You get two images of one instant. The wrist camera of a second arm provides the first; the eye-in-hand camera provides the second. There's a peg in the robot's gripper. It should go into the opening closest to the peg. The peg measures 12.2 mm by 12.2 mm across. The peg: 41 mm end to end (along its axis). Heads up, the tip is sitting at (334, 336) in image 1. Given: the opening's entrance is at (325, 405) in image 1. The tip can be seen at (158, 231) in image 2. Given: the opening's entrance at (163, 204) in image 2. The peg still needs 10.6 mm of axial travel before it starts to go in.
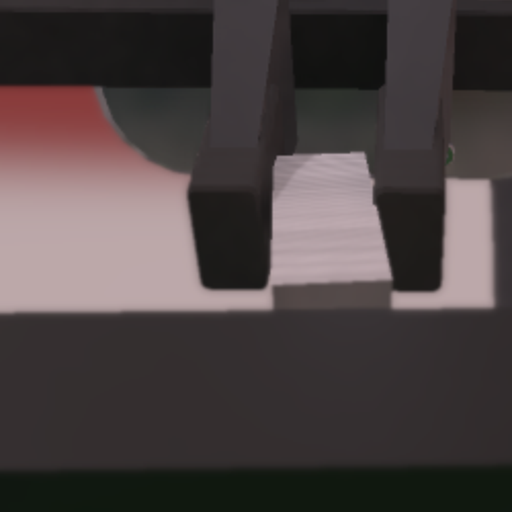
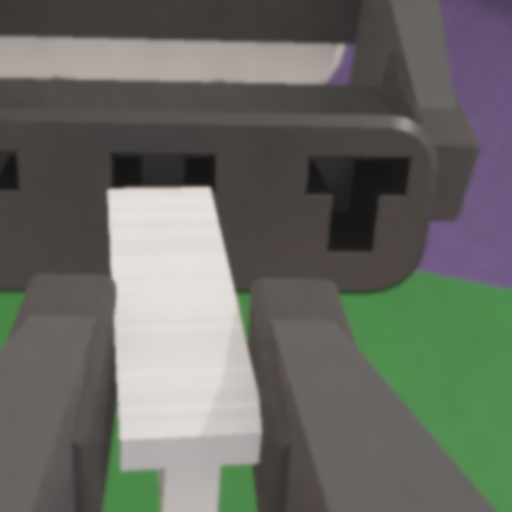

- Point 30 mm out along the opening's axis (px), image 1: (331, 234)
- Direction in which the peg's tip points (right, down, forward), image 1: [0.09, 0.57, -0.82]
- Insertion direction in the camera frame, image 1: [0.02, 0.72, -0.70]
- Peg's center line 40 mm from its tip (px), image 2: (190, 472)
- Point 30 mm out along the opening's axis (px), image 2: (165, 299)
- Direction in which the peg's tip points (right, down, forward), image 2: [-0.12, -0.60, 0.79]
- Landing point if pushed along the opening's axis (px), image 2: (158, 203)
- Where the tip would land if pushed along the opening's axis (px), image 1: (332, 404)
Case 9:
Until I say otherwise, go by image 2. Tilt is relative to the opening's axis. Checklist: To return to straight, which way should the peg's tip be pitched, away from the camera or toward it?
The tip should be pitched 11° away from the camera.
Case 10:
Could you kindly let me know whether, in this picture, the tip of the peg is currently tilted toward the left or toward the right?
The tip is tilted toward the left.
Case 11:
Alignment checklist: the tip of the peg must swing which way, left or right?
right
